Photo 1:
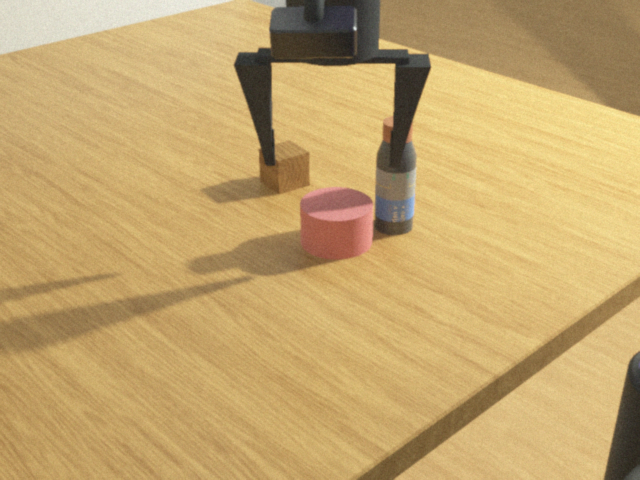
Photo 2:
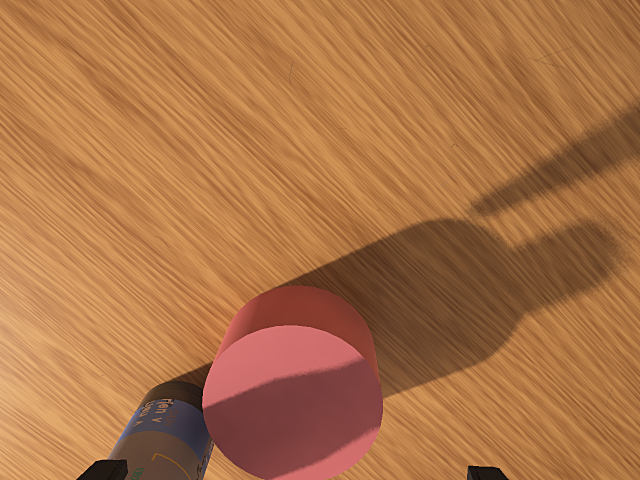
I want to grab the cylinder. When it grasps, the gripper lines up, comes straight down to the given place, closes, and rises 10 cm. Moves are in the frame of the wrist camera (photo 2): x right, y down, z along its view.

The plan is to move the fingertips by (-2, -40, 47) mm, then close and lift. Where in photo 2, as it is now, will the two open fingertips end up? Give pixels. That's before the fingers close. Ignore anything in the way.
(164, 314) and (430, 318)

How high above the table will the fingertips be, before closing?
26 mm

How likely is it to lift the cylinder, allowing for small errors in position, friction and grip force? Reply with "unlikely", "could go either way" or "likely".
unlikely

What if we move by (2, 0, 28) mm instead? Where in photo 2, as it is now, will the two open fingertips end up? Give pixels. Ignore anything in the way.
(159, 433) and (451, 438)

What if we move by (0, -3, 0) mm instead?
(127, 455) and (467, 461)
